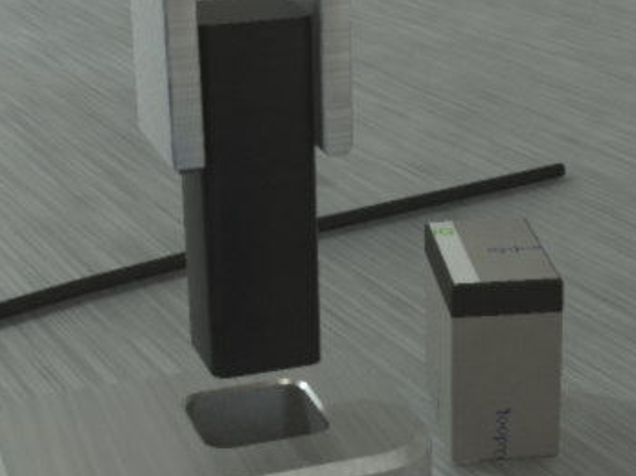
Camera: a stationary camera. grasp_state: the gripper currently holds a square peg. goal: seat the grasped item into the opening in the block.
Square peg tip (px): (255, 350)
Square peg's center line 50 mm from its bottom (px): (240, 12)
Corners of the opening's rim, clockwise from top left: (180, 396), (297, 377), (335, 428), (210, 450)
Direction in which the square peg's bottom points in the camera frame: [0.01, 0.94, 0.35]
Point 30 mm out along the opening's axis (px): (247, 220)
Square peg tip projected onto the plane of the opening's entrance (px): (257, 409)
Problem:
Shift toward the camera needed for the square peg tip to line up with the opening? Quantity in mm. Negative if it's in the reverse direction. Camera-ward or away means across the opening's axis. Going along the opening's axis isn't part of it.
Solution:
1
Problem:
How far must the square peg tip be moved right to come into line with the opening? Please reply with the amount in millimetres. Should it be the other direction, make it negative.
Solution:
0
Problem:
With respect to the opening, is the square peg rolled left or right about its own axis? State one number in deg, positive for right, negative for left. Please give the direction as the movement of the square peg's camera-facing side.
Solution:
0
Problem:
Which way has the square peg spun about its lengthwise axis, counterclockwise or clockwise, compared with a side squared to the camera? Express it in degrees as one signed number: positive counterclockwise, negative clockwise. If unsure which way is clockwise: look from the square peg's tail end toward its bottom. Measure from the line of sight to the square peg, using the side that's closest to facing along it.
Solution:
15
